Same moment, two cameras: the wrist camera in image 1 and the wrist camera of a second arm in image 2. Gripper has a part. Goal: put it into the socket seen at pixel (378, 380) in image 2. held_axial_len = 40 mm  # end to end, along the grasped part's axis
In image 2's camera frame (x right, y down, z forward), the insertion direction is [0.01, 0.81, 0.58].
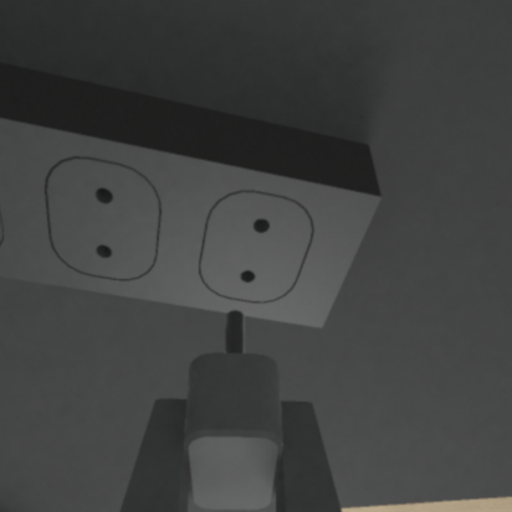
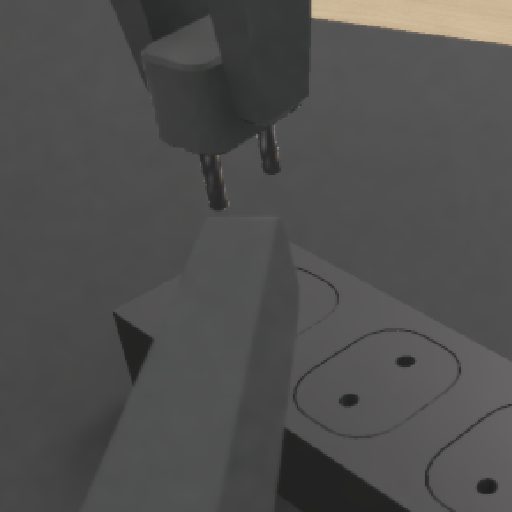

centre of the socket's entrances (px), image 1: (104, 225)
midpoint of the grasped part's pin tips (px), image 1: (234, 342)
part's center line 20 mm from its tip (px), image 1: (233, 403)
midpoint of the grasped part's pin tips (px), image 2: (246, 188)
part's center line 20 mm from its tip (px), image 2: (232, 114)
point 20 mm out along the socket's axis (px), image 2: (370, 315)
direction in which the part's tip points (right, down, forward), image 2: [0.01, 0.82, 0.58]
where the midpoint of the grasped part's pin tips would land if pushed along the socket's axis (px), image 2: (270, 321)
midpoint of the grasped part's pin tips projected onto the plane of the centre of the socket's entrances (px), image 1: (236, 244)

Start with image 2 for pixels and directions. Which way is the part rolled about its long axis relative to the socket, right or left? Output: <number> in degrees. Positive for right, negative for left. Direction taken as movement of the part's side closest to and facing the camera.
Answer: 10

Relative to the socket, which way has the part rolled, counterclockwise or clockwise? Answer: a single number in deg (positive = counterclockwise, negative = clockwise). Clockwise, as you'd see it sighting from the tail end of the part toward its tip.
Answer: 10

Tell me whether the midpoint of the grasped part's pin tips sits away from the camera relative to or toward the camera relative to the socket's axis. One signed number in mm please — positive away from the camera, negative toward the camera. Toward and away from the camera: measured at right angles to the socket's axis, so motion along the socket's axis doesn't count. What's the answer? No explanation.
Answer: 31.0

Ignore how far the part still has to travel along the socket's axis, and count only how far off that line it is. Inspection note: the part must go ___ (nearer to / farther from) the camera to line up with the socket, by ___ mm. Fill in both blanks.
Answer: Nearer to, 31.0 mm

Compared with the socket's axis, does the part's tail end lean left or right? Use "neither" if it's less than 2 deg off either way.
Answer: neither
